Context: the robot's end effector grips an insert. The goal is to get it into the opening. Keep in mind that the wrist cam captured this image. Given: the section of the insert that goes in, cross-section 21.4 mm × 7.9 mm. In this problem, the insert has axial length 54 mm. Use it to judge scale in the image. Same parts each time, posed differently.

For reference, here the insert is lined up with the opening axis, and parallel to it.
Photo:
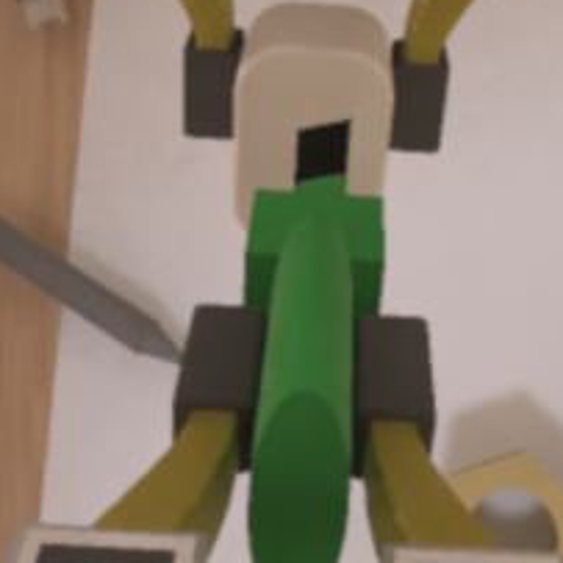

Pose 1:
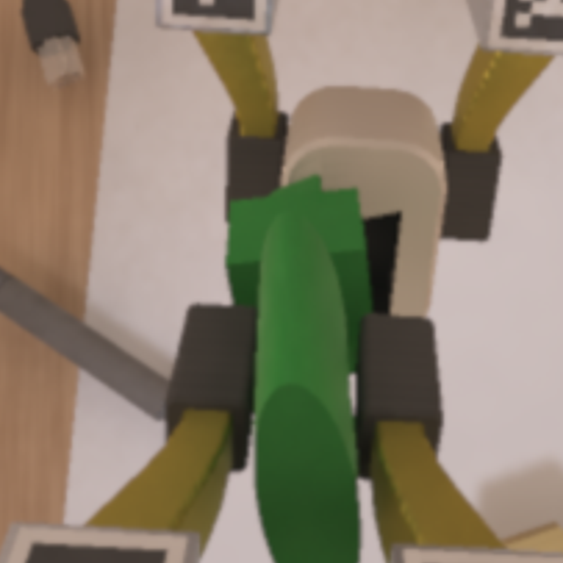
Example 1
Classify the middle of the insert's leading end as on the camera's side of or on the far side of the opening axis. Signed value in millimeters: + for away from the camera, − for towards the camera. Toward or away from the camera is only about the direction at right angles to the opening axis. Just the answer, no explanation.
-9.1
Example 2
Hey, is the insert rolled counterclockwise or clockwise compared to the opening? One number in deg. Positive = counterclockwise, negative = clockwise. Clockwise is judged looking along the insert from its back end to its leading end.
10
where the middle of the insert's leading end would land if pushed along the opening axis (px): (302, 217)
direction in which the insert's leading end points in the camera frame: [-0.06, -0.45, 0.89]
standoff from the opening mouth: 0.5 mm

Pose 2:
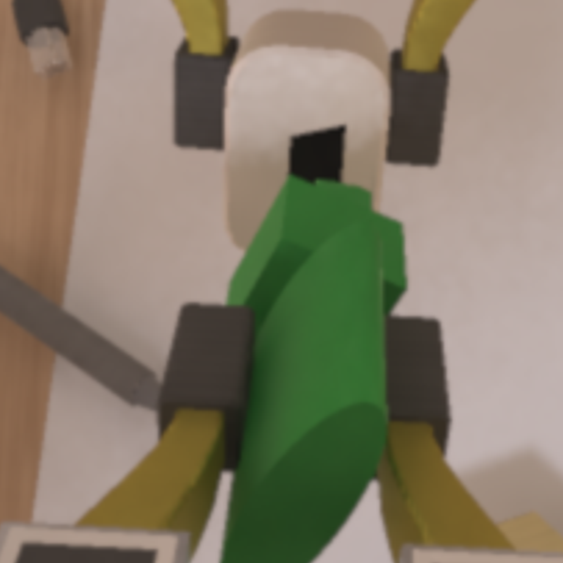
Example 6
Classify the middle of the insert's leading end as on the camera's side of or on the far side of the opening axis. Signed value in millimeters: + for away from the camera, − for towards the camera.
2.4
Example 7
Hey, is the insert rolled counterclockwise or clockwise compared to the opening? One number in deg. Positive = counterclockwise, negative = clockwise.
-22
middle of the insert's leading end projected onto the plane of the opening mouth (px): (319, 199)
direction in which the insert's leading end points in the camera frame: [0.01, -0.47, 0.88]
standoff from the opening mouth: 5.5 mm

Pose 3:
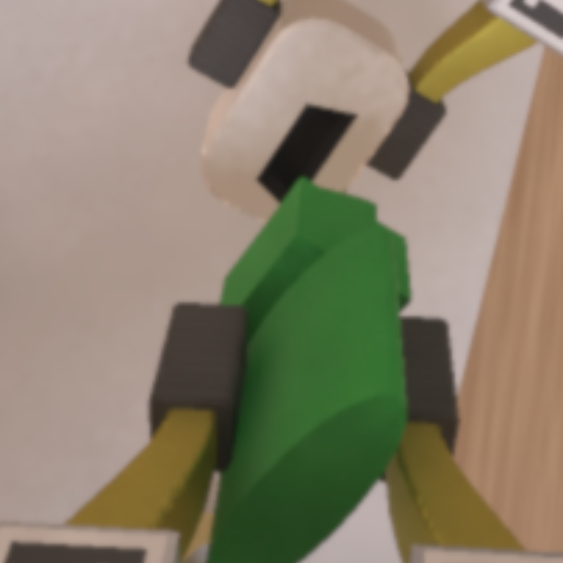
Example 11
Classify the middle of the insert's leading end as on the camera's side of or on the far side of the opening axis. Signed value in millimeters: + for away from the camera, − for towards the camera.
3.5
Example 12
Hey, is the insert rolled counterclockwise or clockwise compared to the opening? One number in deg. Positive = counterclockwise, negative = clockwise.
-2
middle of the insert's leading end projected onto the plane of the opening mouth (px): (313, 171)
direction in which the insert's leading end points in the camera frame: [0.00, -0.43, 0.90]
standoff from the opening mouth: 18.5 mm

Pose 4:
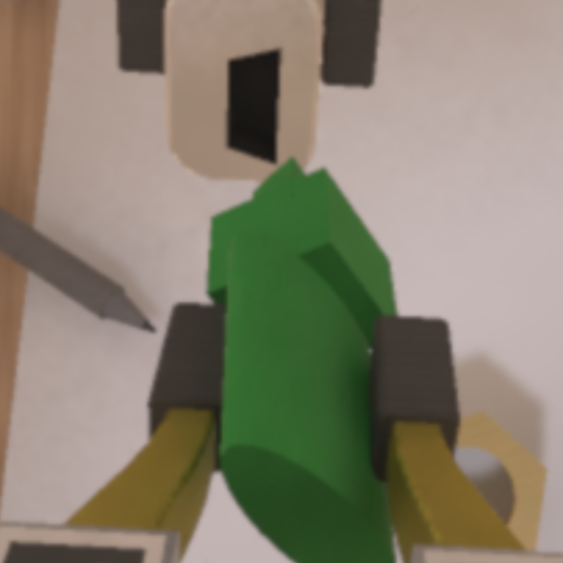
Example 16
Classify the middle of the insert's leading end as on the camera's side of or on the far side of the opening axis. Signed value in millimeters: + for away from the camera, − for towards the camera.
4.6
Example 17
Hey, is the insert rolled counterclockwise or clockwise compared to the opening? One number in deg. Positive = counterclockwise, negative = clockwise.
31
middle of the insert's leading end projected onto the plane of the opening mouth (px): (306, 138)
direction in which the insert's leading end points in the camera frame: [-0.07, -0.58, 0.81]
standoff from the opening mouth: 18.2 mm
